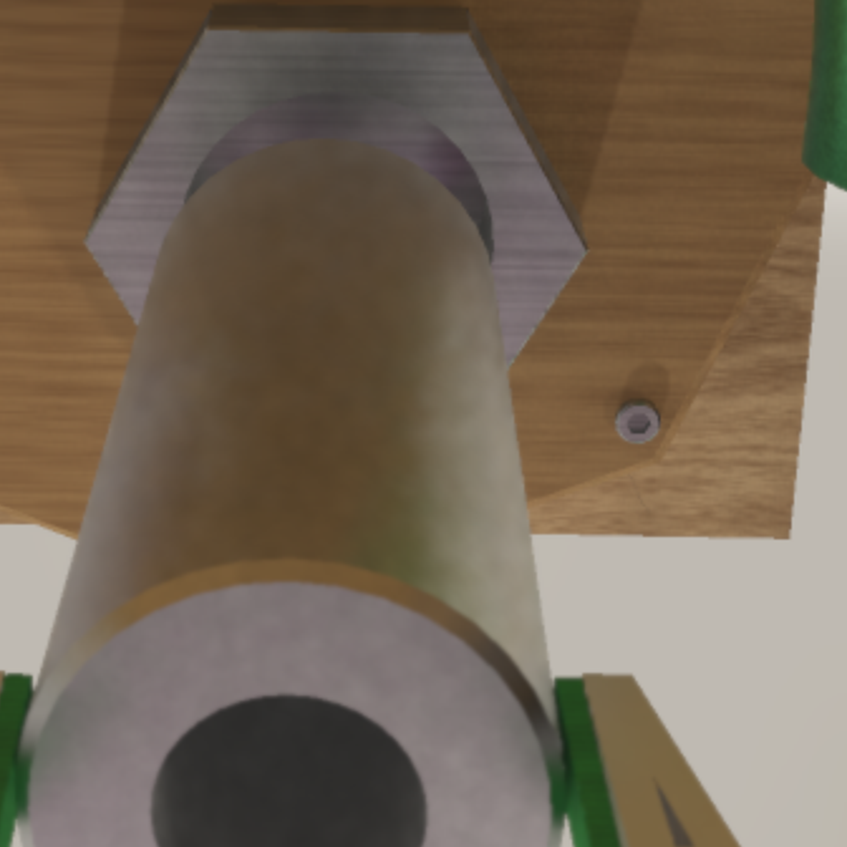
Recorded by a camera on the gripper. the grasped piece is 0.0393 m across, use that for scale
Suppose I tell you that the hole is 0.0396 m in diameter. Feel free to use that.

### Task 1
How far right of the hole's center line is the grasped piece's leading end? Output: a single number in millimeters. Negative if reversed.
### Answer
-1.0

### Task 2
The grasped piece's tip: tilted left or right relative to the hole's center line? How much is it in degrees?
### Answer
0°

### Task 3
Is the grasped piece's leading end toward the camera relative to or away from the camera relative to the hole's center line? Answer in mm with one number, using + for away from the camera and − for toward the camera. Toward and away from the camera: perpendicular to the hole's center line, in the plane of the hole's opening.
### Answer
-1.6

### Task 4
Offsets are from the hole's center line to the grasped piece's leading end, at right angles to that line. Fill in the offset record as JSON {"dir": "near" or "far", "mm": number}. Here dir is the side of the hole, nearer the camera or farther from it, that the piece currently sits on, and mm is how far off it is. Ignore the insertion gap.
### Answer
{"dir": "near", "mm": 1.6}

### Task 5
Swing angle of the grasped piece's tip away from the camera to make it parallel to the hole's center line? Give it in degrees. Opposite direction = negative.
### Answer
0

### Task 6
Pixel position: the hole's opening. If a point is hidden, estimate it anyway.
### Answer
(335, 246)

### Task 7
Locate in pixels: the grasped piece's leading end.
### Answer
(323, 305)

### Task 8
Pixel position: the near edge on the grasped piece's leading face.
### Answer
(333, 138)

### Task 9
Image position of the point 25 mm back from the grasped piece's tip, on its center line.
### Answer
(317, 387)

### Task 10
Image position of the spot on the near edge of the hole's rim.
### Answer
(345, 92)

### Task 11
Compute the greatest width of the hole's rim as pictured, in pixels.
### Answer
315

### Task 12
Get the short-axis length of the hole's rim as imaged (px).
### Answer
298

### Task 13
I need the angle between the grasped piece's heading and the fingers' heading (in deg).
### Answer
2

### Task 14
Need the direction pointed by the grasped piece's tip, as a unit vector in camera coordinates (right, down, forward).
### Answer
[0.03, -0.40, 0.92]

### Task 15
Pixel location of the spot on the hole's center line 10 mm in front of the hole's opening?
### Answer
(334, 272)

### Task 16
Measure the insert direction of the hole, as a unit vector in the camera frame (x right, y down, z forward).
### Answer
[0.03, -0.40, 0.92]

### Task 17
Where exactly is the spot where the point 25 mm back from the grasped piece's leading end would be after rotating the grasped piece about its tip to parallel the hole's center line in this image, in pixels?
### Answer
(317, 387)

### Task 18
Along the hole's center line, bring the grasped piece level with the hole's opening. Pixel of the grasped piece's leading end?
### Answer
(328, 233)

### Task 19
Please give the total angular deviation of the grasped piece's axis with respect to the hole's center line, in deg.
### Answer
0
